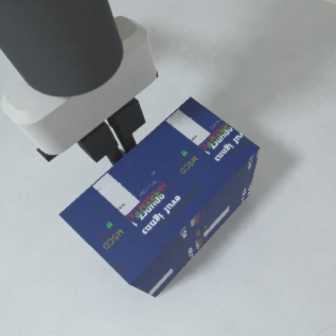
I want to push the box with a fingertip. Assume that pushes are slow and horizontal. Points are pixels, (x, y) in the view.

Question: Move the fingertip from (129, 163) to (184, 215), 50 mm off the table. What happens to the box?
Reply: It slides along with almost no turn.
